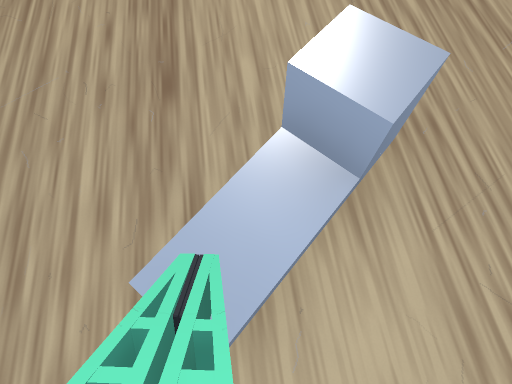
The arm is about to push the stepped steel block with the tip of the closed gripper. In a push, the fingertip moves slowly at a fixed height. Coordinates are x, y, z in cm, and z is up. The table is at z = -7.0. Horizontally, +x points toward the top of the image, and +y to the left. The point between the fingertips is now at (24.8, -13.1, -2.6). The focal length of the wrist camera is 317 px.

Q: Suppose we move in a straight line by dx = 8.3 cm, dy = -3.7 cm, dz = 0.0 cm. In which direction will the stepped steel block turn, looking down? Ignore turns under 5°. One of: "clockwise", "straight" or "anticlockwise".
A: clockwise

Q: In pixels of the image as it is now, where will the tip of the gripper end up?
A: (301, 76)

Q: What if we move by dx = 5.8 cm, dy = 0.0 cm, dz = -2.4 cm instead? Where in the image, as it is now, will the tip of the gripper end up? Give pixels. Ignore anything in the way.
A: (218, 156)

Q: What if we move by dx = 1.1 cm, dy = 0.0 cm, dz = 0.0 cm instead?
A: (203, 238)
